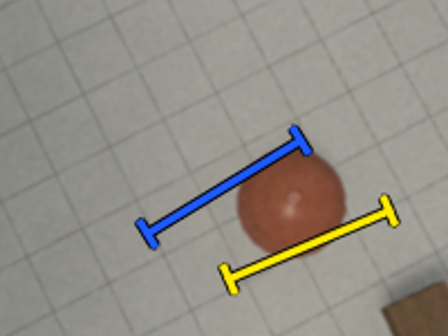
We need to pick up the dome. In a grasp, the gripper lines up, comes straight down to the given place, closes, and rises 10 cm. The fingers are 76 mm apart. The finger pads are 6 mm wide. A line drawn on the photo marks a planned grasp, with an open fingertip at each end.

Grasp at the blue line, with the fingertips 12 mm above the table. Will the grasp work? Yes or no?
No
